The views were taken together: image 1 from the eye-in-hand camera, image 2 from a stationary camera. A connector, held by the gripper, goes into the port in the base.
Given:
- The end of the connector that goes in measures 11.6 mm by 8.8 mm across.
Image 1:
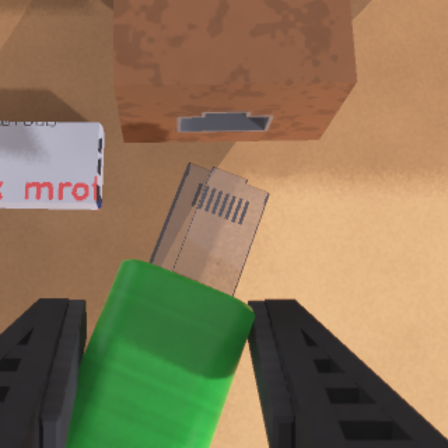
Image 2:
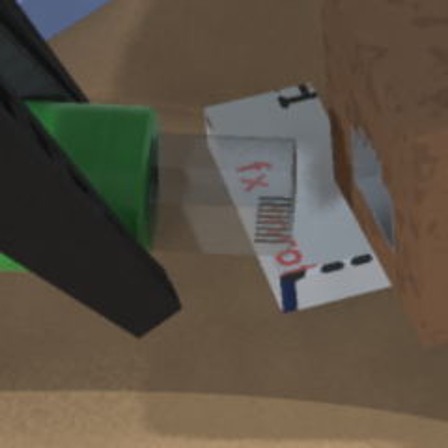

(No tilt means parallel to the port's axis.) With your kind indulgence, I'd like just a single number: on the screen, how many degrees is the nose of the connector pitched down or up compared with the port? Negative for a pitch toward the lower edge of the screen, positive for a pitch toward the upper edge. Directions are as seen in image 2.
-17.3°
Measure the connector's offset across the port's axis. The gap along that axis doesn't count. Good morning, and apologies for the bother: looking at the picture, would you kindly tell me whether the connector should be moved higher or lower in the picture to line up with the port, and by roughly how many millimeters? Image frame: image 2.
Lower, by 1.4 mm
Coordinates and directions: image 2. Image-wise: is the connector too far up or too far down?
Too far up
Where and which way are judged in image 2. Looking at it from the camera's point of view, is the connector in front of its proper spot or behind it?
front
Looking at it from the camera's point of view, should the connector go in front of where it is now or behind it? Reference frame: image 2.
behind
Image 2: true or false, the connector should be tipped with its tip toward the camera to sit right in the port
false
